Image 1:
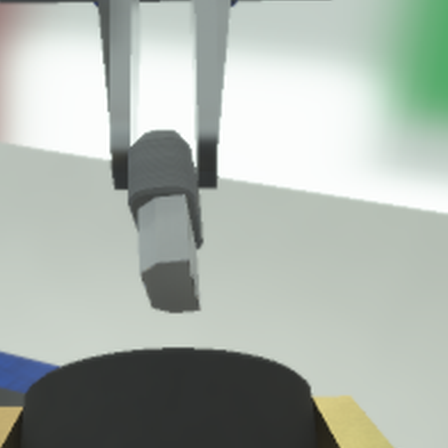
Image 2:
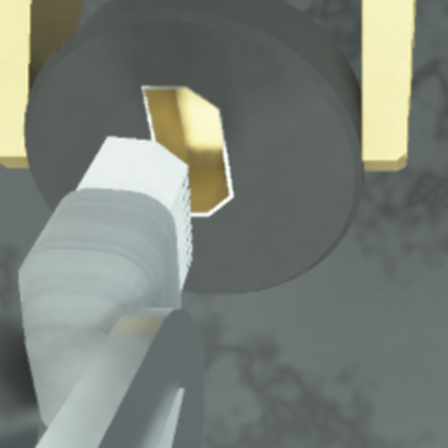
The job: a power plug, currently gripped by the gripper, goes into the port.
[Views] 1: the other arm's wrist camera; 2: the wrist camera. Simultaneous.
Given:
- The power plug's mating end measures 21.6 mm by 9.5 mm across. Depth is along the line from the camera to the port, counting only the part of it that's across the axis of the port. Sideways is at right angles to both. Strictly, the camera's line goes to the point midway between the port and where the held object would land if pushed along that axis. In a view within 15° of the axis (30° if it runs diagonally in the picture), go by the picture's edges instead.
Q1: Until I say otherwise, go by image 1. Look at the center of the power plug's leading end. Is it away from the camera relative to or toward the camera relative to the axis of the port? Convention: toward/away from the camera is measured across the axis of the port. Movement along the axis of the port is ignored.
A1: Toward

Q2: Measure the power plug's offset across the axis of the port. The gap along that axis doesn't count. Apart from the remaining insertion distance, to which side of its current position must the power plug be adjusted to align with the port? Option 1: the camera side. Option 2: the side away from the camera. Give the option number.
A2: 2

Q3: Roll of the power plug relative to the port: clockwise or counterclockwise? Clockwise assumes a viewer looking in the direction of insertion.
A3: Clockwise

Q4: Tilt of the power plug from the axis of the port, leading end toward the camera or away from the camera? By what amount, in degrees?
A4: Toward, 1°
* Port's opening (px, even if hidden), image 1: x=171, y=390
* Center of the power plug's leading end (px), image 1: x=170, y=290
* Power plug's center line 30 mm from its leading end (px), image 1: x=164, y=163
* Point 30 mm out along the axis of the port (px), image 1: x=167, y=246
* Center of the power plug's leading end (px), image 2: x=153, y=209
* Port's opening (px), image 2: x=191, y=154
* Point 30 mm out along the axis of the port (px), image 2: x=137, y=268
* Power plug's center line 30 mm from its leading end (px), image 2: x=85, y=366
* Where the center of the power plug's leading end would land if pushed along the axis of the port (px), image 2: x=186, y=142
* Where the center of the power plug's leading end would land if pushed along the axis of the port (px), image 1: x=173, y=386
